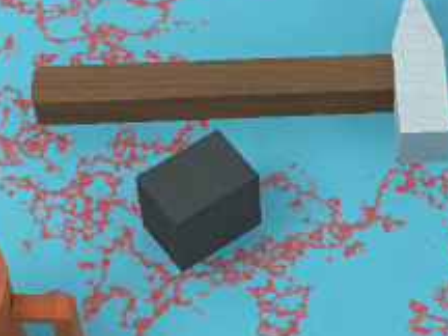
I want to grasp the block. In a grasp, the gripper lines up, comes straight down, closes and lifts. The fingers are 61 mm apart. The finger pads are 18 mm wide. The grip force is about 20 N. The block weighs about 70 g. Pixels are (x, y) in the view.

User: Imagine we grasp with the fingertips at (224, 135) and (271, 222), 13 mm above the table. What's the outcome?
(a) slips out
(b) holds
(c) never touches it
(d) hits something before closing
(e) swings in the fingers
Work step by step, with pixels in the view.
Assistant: Way in: clear.
The fingers overlap it by 31 mm from their tips.
They meet a corner or a slope.
That's too steep for friction to hold.
Answer: a
